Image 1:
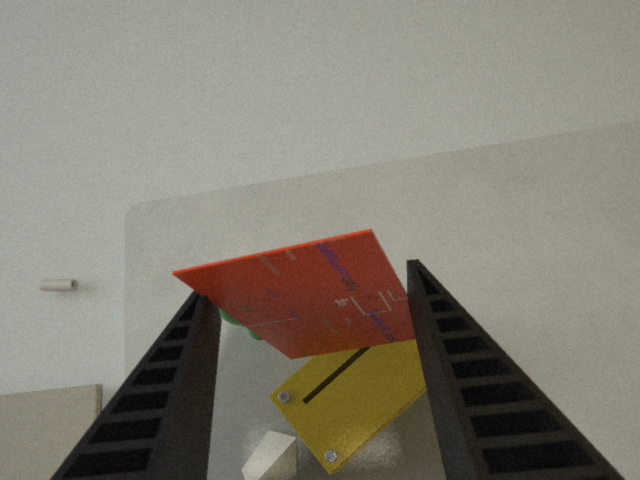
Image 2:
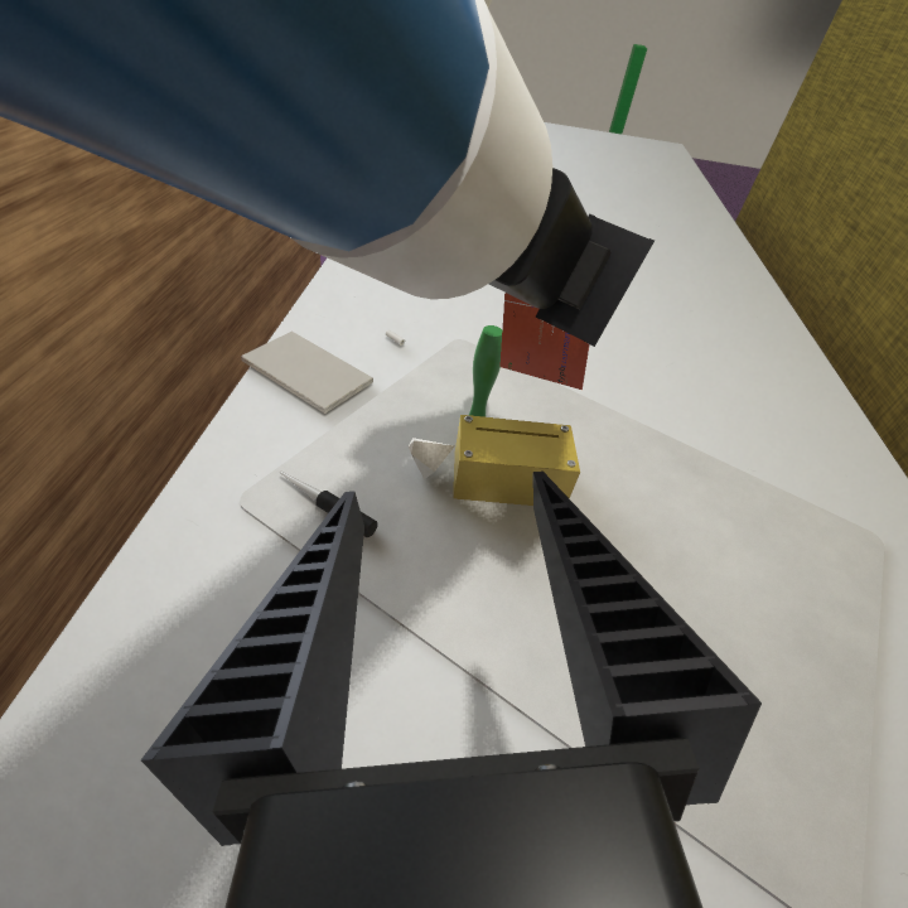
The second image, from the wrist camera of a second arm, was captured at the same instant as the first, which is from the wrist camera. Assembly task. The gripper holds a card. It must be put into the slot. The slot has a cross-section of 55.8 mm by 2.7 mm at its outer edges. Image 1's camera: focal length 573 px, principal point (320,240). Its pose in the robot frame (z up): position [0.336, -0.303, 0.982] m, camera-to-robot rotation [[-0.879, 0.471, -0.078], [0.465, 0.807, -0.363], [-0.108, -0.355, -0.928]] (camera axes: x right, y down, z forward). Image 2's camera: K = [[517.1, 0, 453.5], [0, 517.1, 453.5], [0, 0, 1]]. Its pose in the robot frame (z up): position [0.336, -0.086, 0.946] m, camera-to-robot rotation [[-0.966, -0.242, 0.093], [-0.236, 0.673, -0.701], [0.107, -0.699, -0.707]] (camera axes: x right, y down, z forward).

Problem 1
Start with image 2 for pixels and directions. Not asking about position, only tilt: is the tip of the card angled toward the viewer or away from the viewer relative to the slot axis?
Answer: toward
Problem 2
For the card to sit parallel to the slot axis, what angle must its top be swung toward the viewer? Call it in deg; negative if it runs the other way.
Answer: +11
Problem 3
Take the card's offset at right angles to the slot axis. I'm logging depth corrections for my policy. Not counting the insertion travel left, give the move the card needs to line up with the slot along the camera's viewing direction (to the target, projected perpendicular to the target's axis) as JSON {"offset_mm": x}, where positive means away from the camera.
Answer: {"offset_mm": 5.1}
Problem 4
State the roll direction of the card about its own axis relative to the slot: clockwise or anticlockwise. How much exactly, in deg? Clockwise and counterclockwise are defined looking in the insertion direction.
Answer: clockwise, 35°
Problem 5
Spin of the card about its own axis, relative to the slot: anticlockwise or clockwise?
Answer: clockwise
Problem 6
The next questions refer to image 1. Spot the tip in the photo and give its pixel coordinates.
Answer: (358,347)
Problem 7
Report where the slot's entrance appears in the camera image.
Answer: (350,361)
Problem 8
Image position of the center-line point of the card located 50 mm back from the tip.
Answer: (314,301)
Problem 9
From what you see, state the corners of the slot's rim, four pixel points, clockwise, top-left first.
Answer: (301,400), (393,319), (396,323), (305,404)
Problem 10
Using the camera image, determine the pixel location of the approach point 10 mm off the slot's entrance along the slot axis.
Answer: (348,357)
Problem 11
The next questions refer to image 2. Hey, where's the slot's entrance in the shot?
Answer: (517,432)
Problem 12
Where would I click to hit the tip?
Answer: (539,378)
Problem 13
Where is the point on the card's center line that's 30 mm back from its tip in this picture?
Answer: (544,328)
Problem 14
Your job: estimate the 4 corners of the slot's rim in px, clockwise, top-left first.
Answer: (476,427), (558,435), (559,438), (476,430)
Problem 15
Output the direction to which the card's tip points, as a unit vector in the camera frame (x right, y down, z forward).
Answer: [-0.01, 0.84, 0.54]
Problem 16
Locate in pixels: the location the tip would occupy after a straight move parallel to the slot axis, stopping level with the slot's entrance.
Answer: (522,439)
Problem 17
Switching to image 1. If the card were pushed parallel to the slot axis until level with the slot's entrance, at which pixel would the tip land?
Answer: (363,367)
